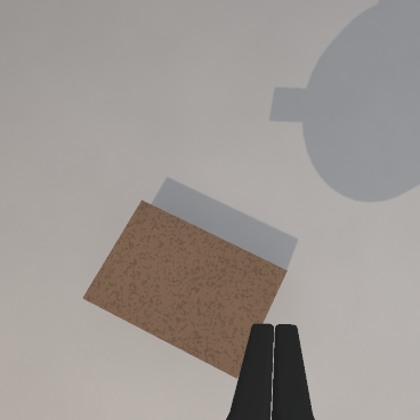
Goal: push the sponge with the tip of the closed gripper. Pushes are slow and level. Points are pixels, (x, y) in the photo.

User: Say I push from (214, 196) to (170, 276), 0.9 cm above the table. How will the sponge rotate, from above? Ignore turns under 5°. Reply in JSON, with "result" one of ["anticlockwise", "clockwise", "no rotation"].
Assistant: {"result": "anticlockwise"}
